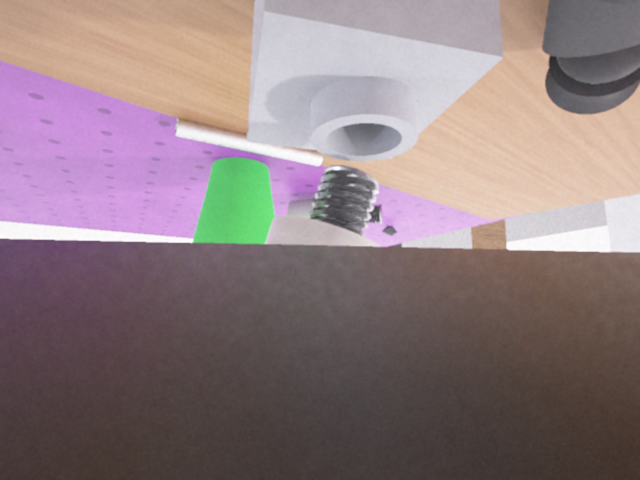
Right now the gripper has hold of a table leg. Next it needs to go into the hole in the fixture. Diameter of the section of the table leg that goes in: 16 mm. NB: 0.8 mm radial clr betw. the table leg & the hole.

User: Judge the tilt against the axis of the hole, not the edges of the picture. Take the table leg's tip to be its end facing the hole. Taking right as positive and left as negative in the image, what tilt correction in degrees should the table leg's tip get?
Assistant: -17.1°
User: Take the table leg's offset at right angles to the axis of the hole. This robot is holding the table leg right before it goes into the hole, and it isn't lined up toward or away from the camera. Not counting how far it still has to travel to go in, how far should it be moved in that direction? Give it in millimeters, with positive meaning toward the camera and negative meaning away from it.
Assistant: +15.3 mm
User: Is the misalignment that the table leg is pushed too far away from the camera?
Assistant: Yes
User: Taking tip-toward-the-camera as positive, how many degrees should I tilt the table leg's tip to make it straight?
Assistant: 3.9 degrees
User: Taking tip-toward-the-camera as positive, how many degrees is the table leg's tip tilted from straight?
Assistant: -3.9 degrees
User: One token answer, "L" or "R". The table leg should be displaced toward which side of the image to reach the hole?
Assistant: R
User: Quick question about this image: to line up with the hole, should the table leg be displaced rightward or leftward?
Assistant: It should be displaced rightward.
